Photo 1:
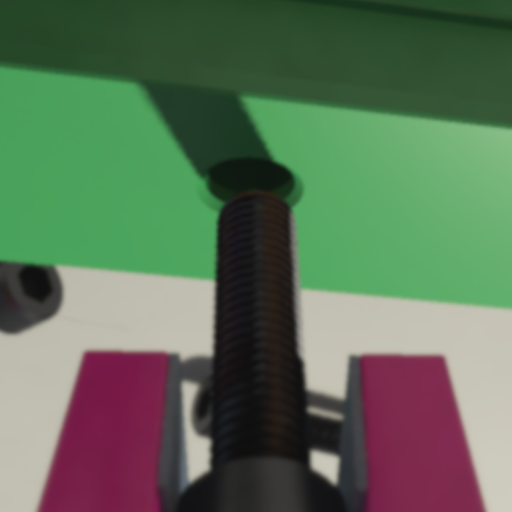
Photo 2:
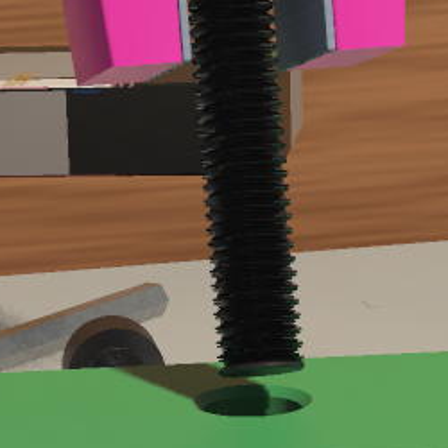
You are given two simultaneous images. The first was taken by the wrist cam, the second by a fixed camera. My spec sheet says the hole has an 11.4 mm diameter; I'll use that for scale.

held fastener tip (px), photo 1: (256, 220)
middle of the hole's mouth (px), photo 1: (249, 189)
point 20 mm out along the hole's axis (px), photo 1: (246, 332)
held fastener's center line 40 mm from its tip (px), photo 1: (260, 471)
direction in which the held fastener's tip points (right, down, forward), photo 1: [-0.02, -0.60, 0.80]
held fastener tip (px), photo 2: (262, 372)
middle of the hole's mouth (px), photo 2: (252, 400)
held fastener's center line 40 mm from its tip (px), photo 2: (231, 19)
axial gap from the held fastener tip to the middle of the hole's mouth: 4 mm
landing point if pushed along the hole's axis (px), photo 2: (262, 403)
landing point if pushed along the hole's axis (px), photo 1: (256, 196)

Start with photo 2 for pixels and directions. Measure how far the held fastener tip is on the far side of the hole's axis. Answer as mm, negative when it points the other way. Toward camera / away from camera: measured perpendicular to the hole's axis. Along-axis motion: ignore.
-1

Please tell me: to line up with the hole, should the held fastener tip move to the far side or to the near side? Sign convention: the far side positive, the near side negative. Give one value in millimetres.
1

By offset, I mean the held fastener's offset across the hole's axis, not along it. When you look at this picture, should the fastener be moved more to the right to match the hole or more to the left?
left

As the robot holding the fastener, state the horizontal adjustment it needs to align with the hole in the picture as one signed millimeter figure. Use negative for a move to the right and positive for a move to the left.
+1 mm

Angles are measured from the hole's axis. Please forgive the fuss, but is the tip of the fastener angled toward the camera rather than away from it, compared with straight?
Yes

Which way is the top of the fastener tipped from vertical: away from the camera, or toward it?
away

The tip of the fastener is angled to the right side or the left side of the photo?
It is angled to the right side.

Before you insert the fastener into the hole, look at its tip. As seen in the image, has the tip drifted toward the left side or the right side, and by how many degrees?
The right side, 4 degrees
